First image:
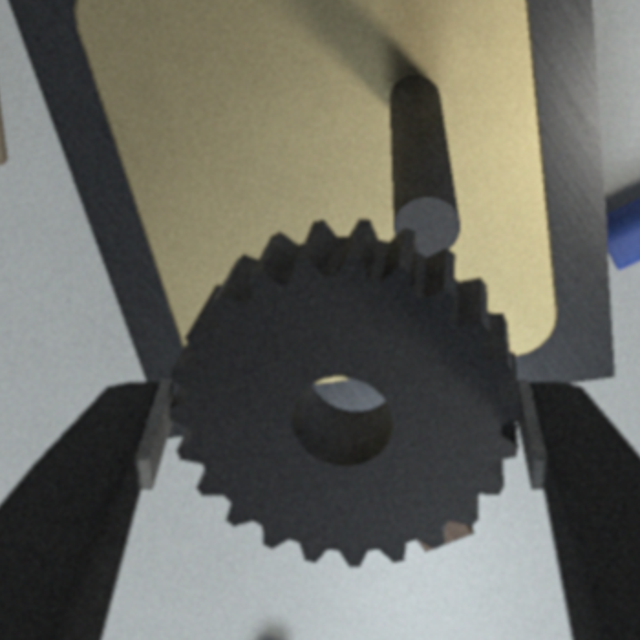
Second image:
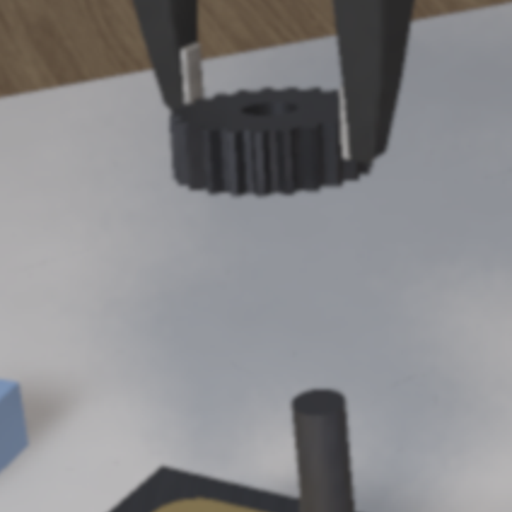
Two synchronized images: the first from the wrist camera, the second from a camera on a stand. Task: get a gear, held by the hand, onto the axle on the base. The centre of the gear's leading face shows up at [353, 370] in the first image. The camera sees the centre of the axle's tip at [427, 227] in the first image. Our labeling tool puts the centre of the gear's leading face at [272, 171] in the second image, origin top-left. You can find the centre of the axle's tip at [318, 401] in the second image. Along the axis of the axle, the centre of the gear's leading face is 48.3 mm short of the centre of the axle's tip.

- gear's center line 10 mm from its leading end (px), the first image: [345, 409]
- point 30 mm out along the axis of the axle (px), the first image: [436, 325]
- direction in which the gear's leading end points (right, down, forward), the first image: [0.08, -0.39, 0.92]
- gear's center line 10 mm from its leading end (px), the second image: [270, 123]
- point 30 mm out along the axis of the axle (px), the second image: [307, 273]
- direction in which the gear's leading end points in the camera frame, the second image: [0.06, 0.95, 0.30]
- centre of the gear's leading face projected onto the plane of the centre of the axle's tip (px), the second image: [292, 377]
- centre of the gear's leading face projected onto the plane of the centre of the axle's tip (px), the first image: [358, 200]
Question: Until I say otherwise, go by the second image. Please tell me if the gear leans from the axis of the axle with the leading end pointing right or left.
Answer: left
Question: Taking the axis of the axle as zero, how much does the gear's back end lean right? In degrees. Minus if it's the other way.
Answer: +2
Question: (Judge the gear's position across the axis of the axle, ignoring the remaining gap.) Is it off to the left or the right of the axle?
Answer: left
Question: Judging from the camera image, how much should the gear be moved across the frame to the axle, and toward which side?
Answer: 5.1 mm toward the right
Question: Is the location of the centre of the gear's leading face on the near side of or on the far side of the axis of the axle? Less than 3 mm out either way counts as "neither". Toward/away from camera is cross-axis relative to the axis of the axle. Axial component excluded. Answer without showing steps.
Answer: far side
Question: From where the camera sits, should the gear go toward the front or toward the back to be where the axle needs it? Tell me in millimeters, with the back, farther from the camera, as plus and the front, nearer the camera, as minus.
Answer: -11.7 mm
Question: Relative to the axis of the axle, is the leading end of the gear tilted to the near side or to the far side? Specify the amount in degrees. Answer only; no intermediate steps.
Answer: near side, 10 degrees
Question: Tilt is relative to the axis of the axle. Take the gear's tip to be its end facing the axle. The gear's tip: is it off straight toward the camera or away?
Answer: Toward, by 10°.
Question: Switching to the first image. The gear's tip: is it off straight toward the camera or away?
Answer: Away, by 9°.
